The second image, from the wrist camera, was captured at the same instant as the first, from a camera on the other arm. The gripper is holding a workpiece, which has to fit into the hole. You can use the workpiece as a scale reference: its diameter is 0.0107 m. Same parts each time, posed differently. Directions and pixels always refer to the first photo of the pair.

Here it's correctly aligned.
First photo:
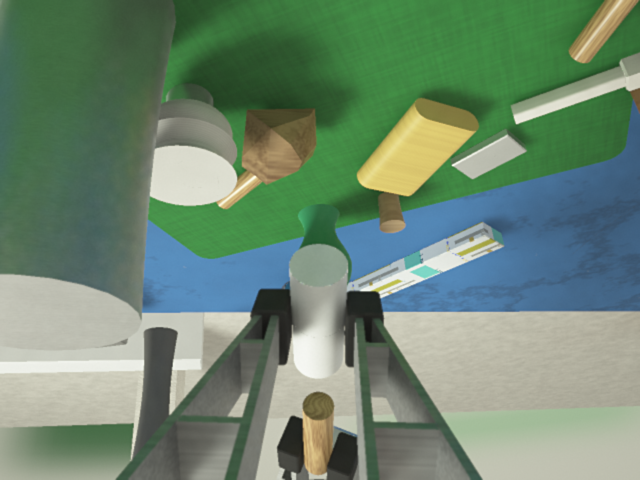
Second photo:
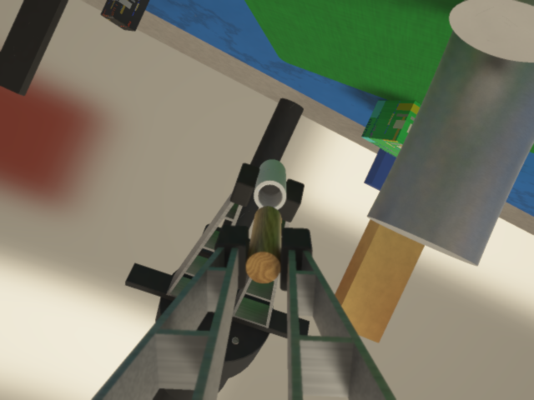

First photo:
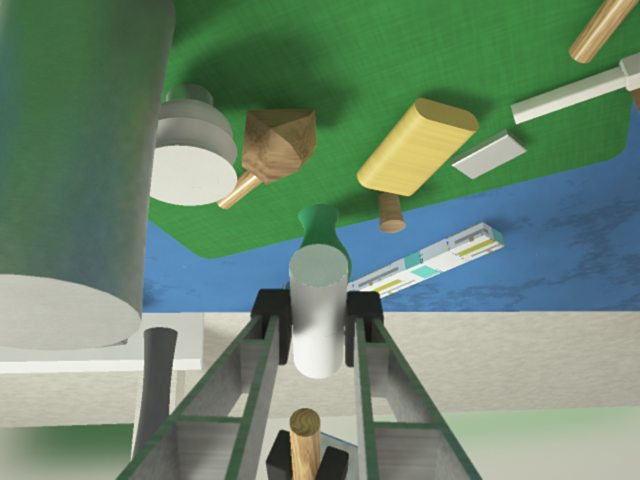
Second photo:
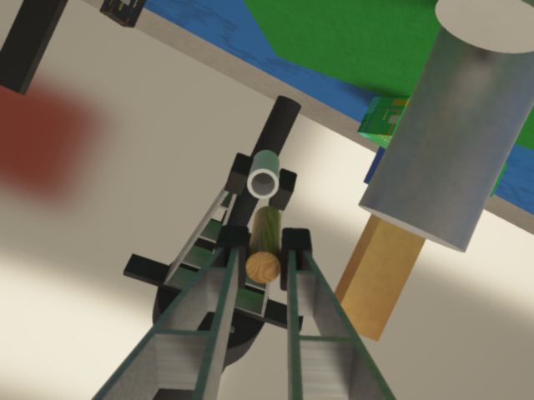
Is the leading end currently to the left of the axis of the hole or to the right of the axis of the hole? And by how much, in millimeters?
Left, 5 mm
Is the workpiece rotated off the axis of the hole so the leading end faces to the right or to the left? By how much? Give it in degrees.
0°
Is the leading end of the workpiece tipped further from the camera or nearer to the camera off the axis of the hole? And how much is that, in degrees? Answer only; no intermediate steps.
0°
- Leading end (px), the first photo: [305, 422]
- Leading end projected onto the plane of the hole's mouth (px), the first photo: [303, 362]
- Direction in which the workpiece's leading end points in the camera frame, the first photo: [0.00, -0.71, -0.70]

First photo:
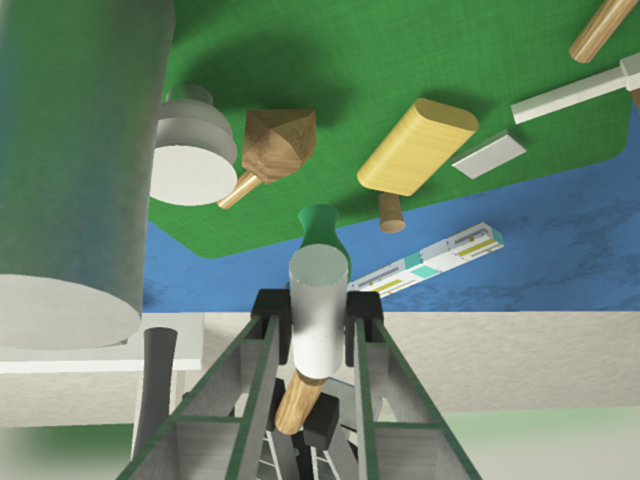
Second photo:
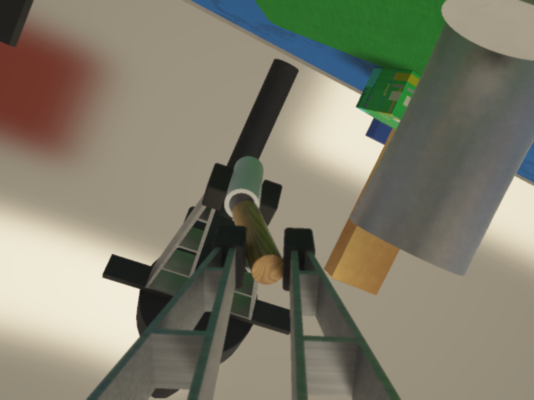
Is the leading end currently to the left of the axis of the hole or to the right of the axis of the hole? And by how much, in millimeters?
Left, 2 mm
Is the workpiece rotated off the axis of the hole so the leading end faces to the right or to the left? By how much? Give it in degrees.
Right, 13°
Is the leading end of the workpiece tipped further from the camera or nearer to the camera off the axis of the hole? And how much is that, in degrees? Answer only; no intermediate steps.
Nearer, 7°
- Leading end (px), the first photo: [313, 370]
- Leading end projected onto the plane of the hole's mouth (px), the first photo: [312, 348]
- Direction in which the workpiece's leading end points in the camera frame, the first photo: [0.22, -0.62, -0.76]

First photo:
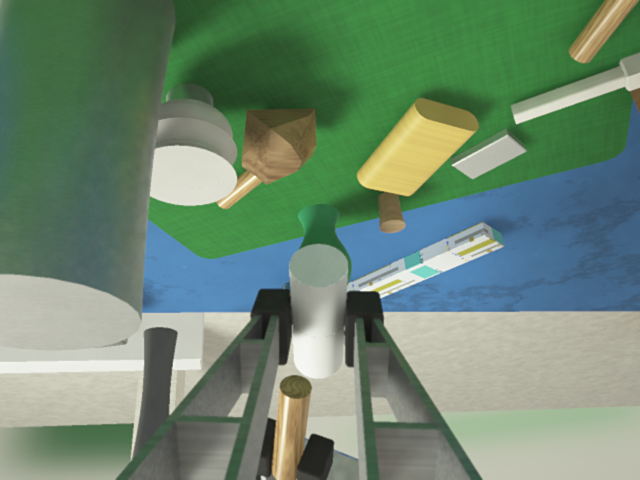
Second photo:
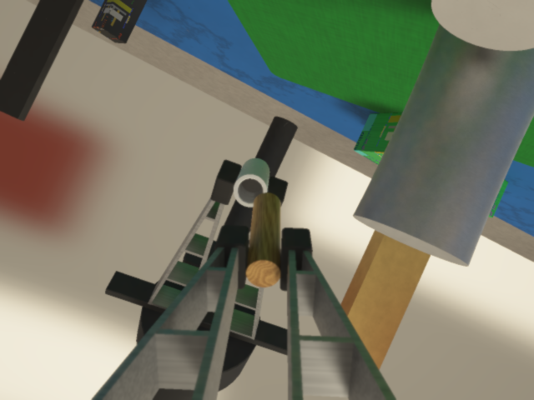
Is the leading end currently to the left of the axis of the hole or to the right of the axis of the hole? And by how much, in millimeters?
Left, 7 mm
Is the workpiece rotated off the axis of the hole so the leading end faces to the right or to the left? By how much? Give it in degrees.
Right, 6°
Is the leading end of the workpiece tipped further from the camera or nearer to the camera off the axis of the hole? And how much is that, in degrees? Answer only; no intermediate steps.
Further, 13°
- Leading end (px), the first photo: [295, 386]
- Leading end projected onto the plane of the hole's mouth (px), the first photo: [293, 348]
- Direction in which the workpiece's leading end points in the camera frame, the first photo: [0.10, -0.86, -0.51]
